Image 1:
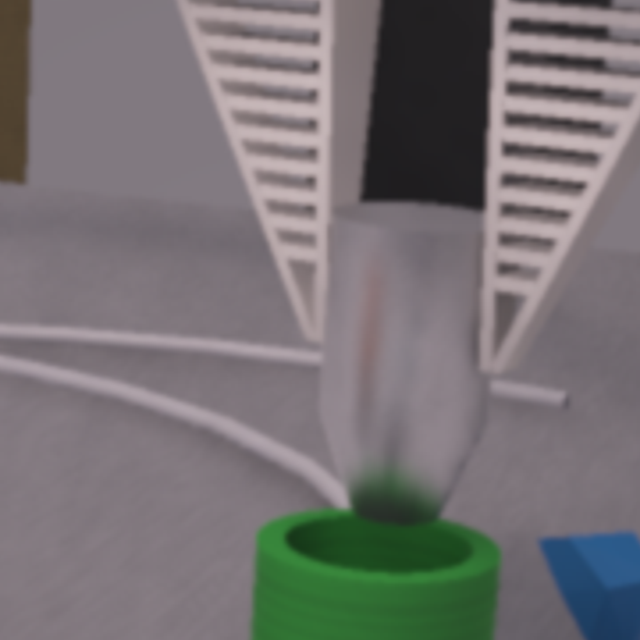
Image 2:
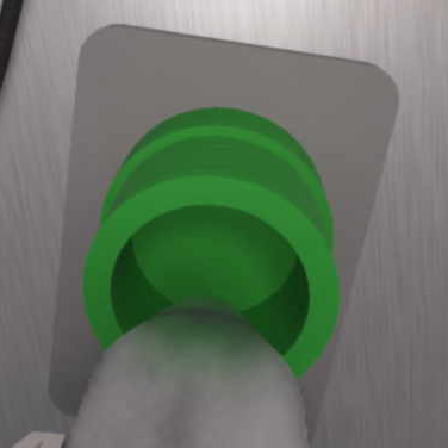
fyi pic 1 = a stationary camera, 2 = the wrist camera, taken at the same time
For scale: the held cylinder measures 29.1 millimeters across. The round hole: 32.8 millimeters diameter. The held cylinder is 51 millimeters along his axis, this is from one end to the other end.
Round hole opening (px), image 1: (378, 543)
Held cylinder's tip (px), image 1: (395, 512)
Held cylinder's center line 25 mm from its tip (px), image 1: (406, 371)
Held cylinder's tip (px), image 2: (202, 338)
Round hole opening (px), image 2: (208, 297)
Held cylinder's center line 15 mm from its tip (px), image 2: (195, 399)
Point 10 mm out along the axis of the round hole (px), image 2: (204, 331)
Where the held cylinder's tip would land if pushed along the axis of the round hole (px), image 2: (204, 323)
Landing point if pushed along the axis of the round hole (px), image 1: (393, 537)

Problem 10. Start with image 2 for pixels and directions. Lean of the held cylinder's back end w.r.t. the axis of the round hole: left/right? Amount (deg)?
0°

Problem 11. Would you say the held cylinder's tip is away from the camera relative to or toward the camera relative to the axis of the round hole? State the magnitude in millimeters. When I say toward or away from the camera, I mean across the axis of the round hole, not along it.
5 mm away

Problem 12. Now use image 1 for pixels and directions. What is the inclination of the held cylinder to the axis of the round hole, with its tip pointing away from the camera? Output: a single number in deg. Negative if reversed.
+1
